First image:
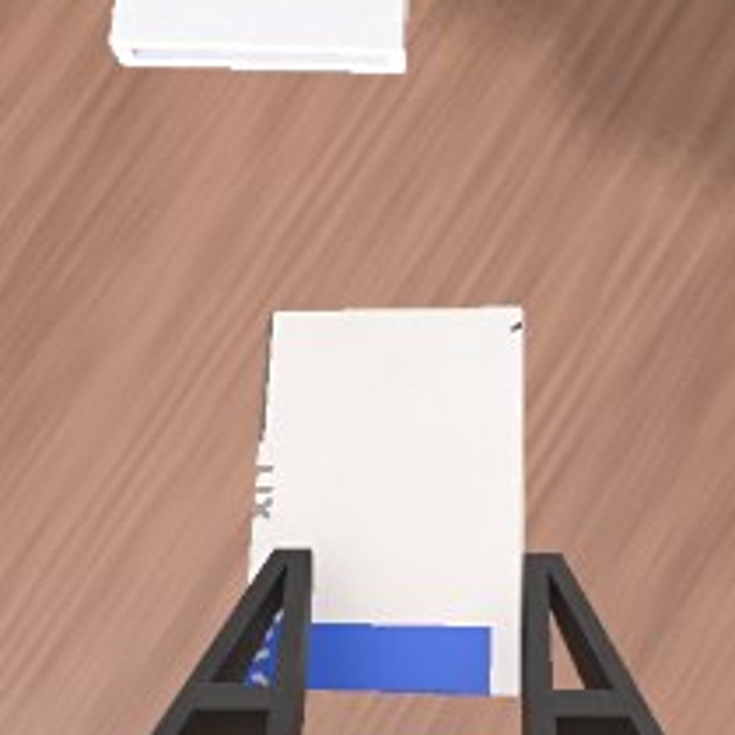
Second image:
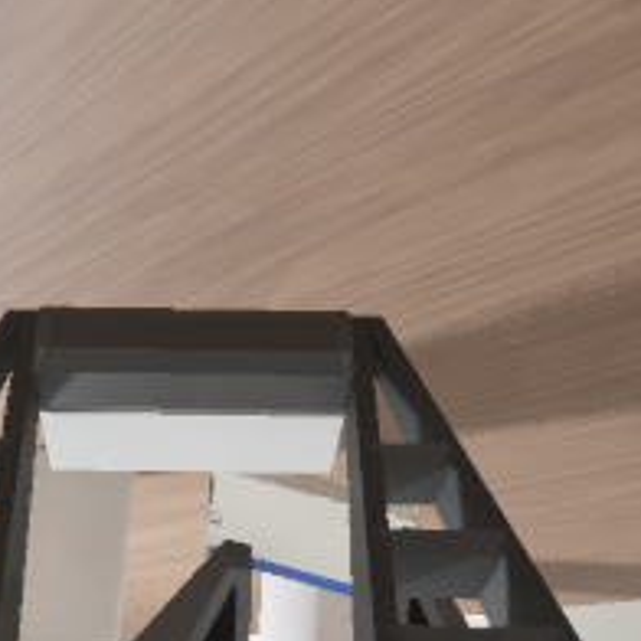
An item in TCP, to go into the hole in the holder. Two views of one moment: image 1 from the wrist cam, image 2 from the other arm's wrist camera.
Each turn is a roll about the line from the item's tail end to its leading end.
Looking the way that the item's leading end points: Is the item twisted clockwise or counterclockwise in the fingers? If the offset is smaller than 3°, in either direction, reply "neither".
counterclockwise
